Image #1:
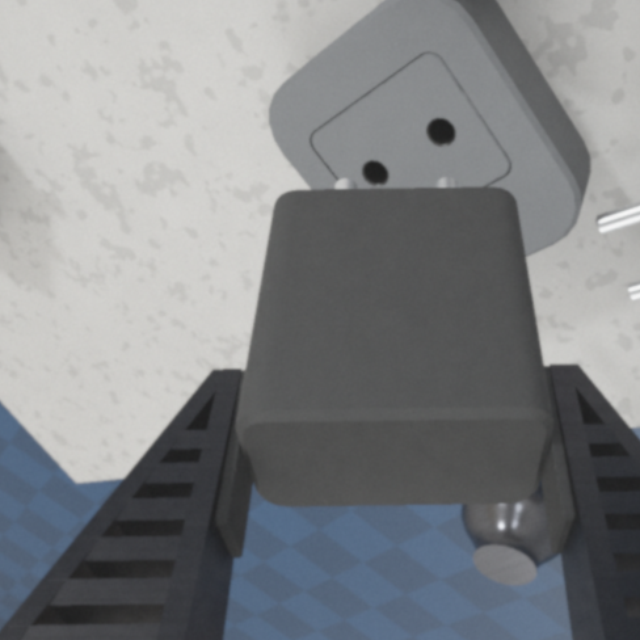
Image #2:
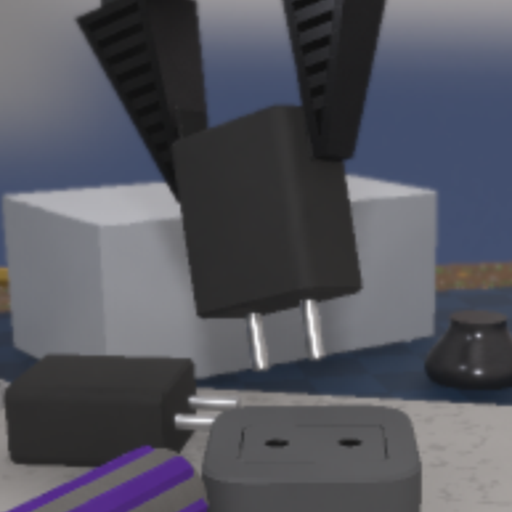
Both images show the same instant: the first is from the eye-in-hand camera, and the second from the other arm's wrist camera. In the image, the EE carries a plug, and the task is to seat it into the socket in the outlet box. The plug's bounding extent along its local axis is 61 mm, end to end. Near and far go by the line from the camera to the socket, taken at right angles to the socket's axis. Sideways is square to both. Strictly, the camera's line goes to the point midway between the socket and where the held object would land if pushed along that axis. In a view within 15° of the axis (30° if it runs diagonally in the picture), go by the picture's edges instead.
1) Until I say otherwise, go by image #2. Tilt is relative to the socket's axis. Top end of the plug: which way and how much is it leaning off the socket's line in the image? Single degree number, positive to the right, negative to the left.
-8°
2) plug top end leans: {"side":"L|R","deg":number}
{"side":"L","deg":8}
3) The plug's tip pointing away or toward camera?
toward
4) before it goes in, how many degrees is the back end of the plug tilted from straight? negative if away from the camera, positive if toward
-19°
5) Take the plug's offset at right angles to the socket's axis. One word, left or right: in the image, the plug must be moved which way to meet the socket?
right
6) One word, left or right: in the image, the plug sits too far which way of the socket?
left
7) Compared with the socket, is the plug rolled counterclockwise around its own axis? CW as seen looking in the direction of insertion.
no
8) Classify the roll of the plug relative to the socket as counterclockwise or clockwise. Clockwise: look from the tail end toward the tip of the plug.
clockwise
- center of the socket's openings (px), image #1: [407, 153]
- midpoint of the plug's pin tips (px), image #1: [396, 185]
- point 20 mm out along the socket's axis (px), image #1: [376, 197]
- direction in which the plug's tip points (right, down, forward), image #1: [-0.01, -0.75, 0.66]
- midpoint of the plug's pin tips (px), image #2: [288, 364]
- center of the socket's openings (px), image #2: [313, 442]
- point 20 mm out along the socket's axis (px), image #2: [312, 368]
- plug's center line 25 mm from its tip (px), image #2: [273, 267]
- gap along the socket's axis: 21.1 mm
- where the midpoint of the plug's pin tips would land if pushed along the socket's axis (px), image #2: [289, 443]
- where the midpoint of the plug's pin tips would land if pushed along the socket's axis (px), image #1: [428, 139]
